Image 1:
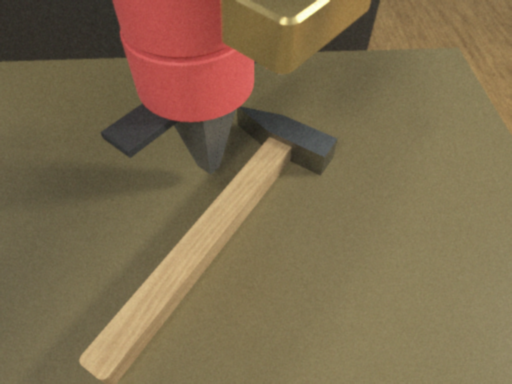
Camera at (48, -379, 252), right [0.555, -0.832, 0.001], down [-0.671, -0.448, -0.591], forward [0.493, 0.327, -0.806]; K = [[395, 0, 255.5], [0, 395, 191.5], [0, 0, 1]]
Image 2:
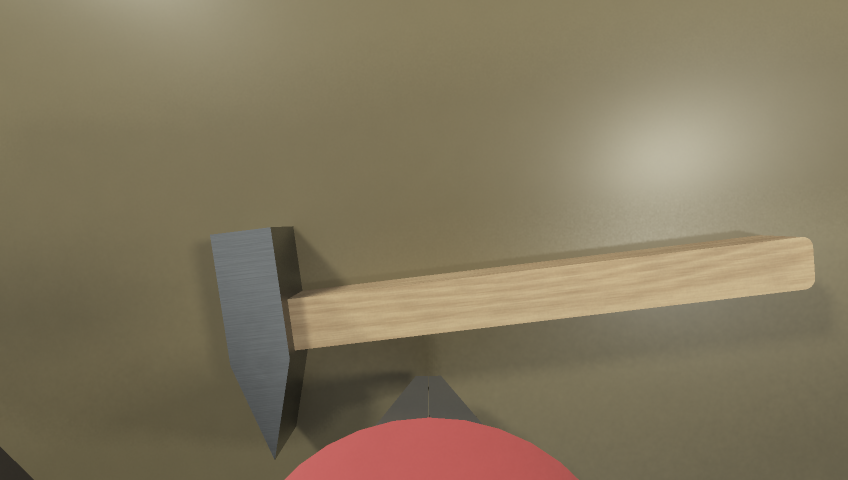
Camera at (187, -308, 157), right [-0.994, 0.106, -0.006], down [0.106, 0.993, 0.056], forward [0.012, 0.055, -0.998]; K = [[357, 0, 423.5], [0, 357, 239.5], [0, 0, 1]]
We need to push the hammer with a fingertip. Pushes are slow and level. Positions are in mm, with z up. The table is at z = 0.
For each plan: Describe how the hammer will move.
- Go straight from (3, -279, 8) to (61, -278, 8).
It slides along with almost no turn.
